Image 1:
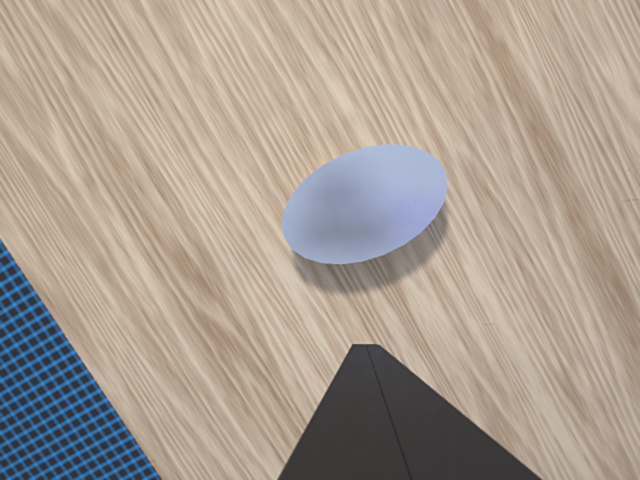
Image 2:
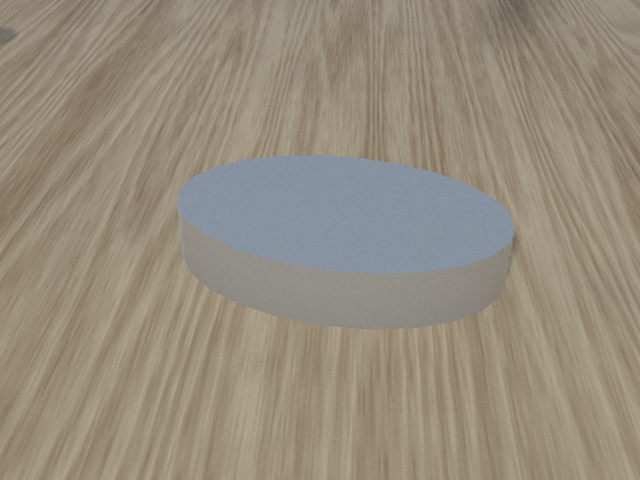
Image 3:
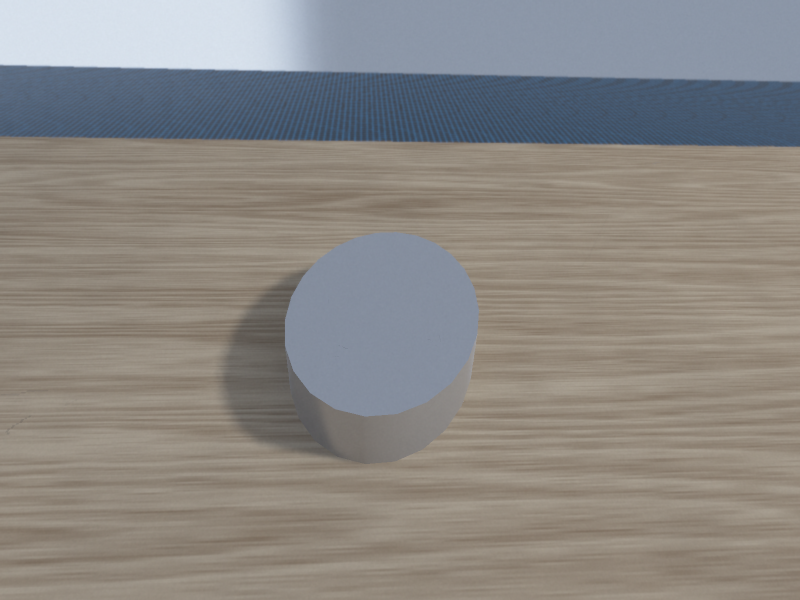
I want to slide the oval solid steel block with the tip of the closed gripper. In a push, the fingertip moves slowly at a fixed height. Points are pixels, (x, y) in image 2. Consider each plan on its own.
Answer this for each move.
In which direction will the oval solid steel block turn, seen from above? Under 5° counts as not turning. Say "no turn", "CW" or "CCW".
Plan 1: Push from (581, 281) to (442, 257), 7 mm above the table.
no turn
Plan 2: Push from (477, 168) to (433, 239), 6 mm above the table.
CW
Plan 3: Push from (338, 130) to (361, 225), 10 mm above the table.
CW
